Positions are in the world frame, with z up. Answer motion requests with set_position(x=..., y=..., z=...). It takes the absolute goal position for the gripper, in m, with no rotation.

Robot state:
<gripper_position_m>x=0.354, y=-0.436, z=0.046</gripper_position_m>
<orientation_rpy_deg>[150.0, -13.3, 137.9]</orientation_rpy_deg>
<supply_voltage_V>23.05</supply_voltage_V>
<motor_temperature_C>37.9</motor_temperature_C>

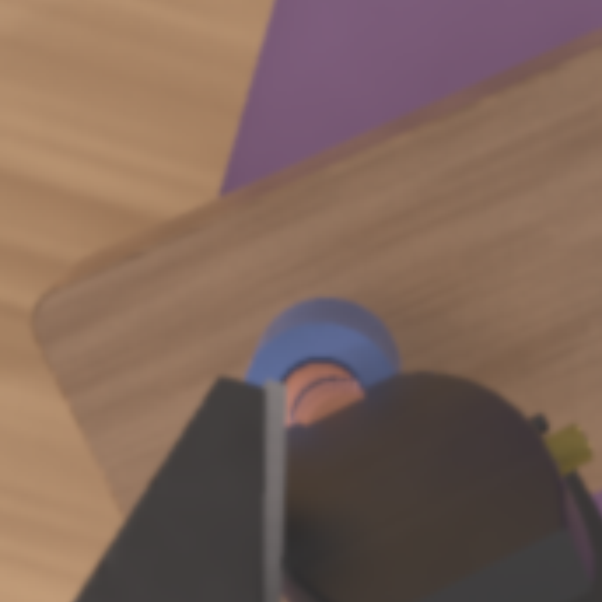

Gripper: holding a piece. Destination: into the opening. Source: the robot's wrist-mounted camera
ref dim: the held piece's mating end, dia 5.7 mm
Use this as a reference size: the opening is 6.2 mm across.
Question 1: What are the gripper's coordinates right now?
x=0.354, y=-0.436, z=0.046
